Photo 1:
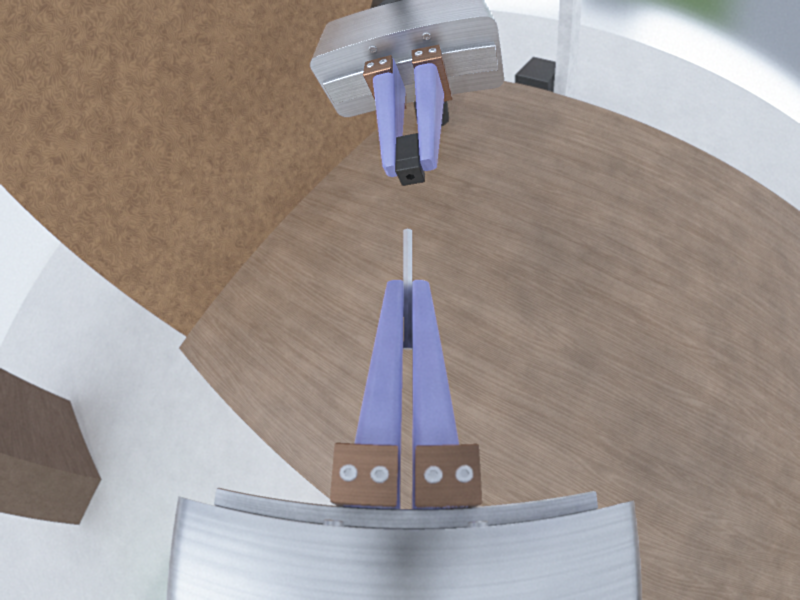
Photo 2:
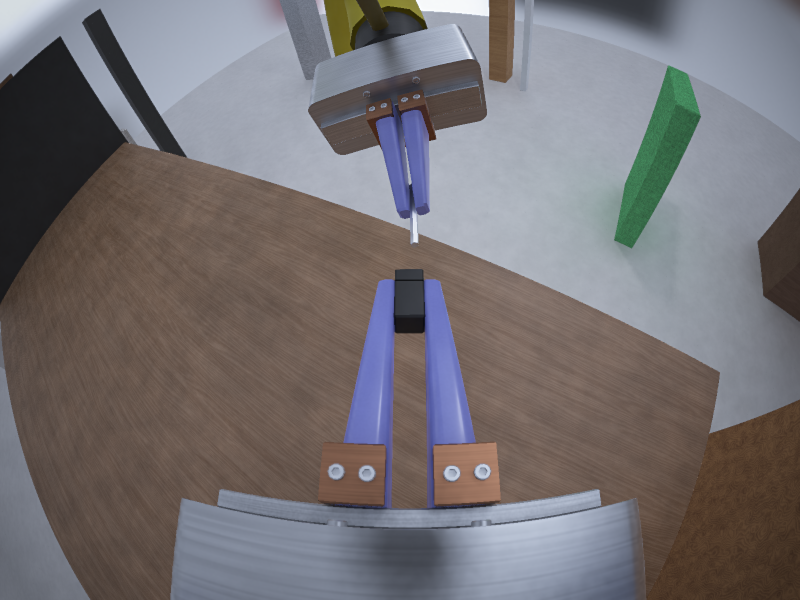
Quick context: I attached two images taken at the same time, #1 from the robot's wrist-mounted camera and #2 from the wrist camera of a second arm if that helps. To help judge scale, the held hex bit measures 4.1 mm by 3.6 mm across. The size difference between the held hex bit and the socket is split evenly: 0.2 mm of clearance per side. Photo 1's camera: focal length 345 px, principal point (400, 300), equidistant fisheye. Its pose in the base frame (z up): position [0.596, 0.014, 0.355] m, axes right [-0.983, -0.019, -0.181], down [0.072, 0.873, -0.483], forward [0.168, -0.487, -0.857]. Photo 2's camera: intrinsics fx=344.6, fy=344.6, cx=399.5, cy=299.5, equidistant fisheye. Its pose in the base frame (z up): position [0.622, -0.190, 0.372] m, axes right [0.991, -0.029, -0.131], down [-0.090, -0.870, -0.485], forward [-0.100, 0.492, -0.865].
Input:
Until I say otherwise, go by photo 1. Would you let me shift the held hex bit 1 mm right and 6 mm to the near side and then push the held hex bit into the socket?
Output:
Not yet. Turn the held hex bit 16 degrees counterclockwise, as seen from its rear end. Then make that move, and slide it straight in.
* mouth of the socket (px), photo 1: (410, 176)
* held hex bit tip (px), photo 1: (407, 230)
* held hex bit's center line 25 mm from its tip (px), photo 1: (407, 282)
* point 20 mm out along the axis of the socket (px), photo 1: (410, 211)
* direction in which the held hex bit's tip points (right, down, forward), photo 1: [0.01, -0.94, 0.35]
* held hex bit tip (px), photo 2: (414, 245)
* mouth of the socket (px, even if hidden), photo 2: (409, 278)
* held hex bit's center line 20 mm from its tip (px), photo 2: (413, 219)
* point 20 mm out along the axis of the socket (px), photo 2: (409, 246)
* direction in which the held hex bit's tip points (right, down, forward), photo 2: [-0.01, 0.79, -0.62]
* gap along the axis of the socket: 26 mm
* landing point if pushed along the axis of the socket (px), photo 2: (415, 286)
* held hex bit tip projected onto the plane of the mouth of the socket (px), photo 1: (407, 184)
